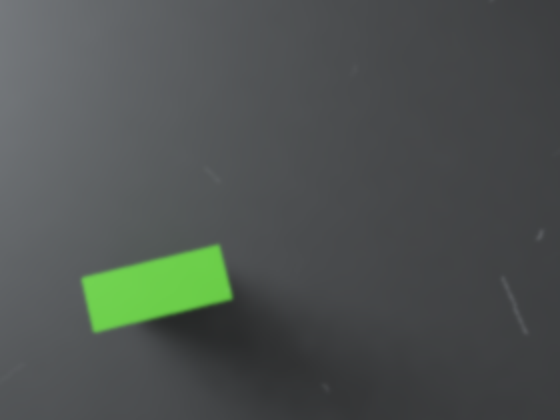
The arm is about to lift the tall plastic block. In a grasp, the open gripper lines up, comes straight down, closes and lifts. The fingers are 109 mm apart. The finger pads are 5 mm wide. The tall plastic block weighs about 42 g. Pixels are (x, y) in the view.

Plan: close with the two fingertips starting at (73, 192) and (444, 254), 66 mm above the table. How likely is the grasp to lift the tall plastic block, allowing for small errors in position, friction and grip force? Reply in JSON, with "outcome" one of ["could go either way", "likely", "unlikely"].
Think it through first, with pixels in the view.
Way in: clear.
Between the pads: nothing. They close 8 mm to the side of it.
Answer: {"outcome": "unlikely"}
